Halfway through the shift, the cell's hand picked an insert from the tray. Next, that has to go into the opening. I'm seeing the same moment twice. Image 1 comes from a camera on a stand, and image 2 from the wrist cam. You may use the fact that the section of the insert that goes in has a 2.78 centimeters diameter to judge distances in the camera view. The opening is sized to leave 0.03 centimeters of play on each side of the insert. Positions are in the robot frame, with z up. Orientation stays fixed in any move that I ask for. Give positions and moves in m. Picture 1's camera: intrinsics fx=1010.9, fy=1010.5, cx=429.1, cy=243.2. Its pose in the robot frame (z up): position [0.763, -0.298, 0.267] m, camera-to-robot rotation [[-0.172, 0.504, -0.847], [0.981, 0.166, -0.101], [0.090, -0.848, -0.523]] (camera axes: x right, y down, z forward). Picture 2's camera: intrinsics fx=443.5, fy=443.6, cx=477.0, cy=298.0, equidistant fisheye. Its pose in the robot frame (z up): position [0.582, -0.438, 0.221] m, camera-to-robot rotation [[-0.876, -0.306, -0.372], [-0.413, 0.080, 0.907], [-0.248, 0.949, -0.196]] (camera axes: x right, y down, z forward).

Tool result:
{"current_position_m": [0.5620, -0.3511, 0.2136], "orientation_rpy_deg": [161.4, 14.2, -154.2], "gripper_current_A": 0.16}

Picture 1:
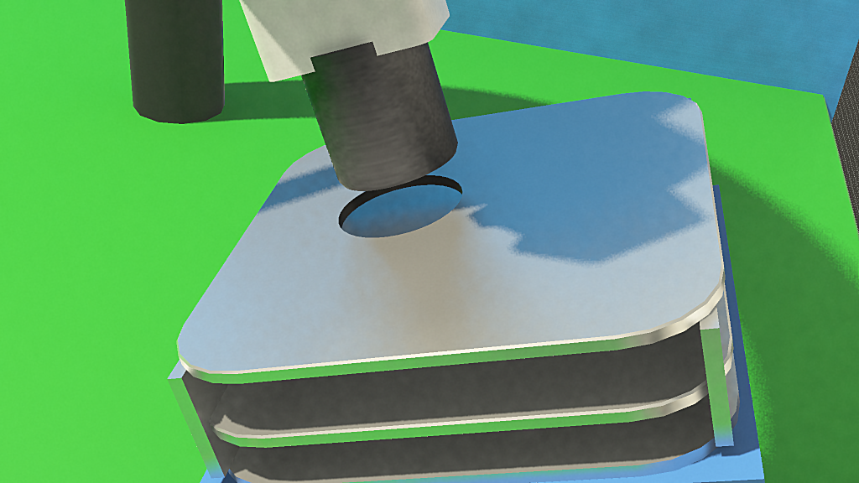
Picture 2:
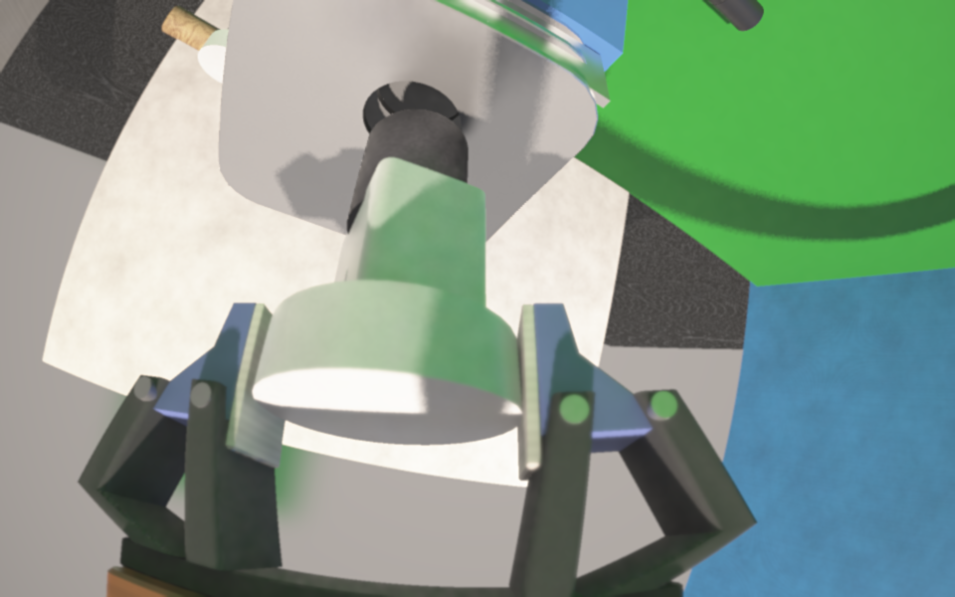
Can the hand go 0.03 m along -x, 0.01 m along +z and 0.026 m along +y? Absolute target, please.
[0.5320, -0.3251, 0.2236]
